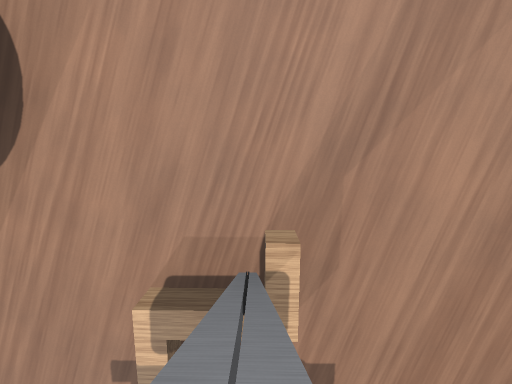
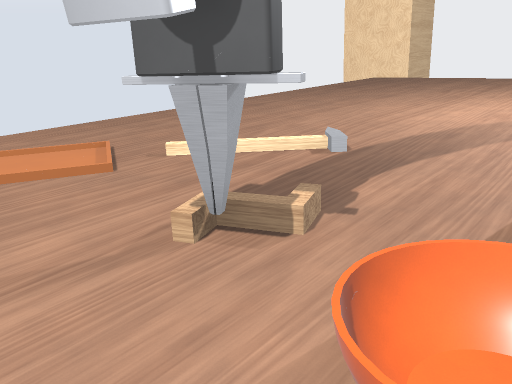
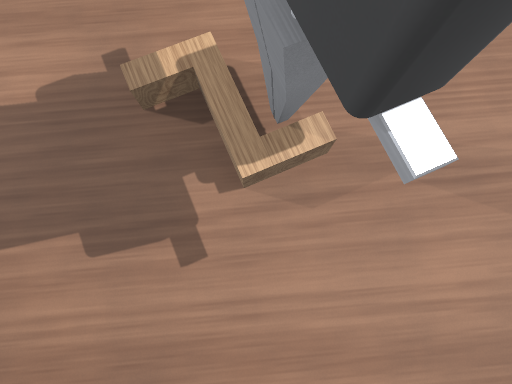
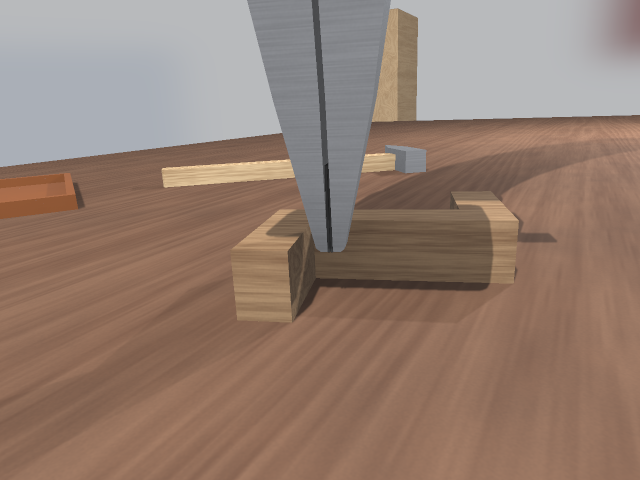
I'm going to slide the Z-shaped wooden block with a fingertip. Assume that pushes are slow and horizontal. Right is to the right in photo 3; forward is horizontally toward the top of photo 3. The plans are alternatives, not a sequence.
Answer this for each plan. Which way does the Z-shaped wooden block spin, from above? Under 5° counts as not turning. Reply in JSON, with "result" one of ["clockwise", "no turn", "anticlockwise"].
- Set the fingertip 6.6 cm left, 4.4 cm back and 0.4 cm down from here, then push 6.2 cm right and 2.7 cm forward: {"result": "anticlockwise"}
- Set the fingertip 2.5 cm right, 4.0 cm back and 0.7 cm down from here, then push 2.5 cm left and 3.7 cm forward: {"result": "anticlockwise"}
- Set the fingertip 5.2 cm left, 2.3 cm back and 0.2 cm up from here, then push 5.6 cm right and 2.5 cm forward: {"result": "anticlockwise"}
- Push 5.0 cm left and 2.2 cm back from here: {"result": "clockwise"}
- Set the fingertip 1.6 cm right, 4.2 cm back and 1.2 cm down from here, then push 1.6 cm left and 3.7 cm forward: {"result": "anticlockwise"}
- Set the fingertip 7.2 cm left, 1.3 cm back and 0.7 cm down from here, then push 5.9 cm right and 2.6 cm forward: {"result": "no turn"}
